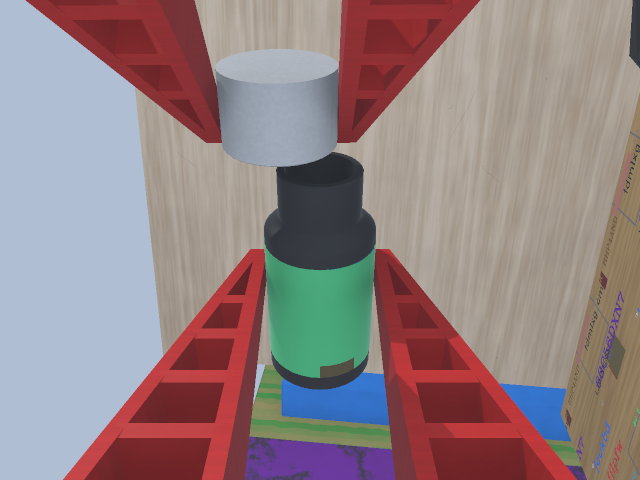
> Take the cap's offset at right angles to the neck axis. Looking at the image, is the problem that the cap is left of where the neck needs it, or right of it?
It's left of it.

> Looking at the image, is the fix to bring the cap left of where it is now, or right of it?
The fix is to bring it right.
